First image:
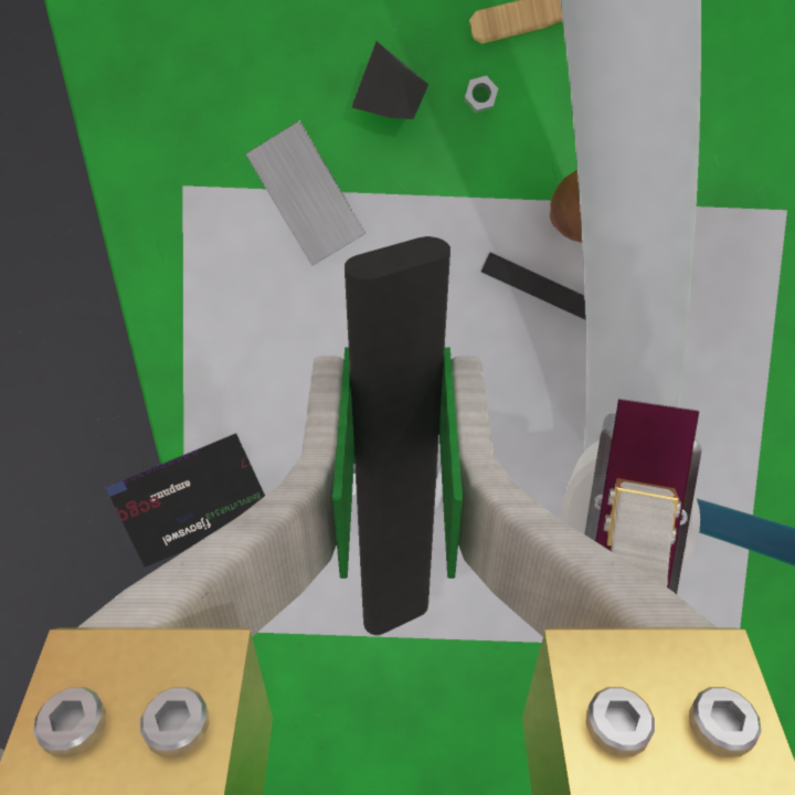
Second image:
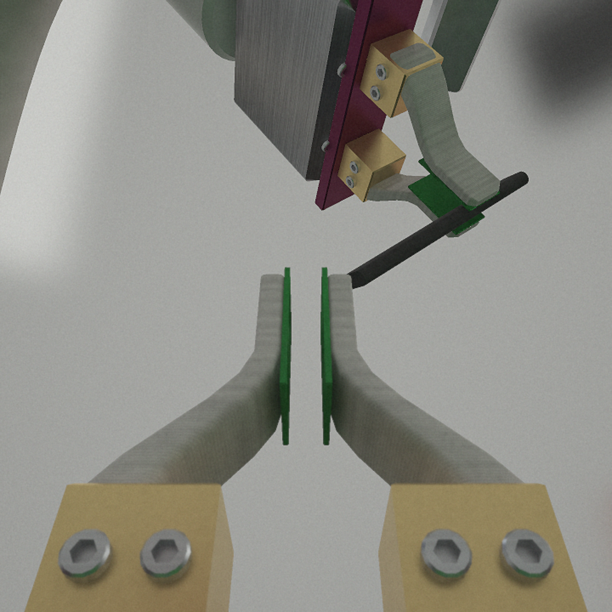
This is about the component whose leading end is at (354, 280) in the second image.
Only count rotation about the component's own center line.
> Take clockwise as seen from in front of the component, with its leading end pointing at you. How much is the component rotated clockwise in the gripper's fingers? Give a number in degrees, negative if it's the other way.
28
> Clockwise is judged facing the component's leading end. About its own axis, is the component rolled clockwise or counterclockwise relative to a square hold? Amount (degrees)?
28° clockwise
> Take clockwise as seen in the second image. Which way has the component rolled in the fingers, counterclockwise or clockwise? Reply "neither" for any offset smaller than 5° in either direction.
clockwise
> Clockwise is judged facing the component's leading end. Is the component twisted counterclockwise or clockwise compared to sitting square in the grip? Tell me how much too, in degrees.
28° clockwise
